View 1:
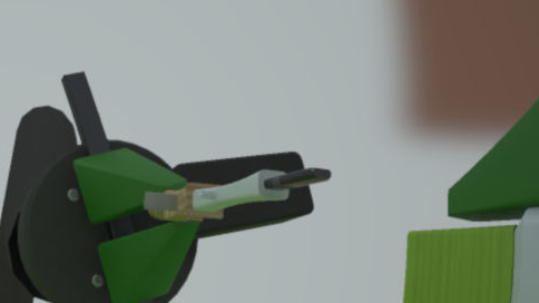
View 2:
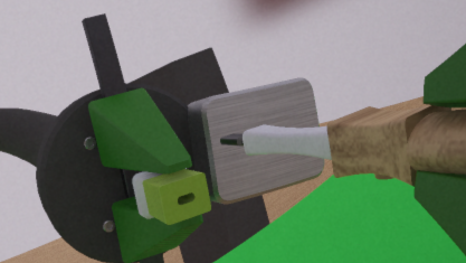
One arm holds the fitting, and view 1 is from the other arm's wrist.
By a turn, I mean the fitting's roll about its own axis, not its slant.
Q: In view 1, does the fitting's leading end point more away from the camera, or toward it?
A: Toward

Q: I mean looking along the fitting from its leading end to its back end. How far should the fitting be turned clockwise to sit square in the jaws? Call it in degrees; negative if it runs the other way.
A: -18

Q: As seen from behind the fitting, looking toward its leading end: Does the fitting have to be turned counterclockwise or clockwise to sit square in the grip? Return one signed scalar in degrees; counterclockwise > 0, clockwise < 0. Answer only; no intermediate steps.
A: -18

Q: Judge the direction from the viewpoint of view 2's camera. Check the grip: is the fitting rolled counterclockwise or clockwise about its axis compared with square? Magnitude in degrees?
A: Counterclockwise, 18°
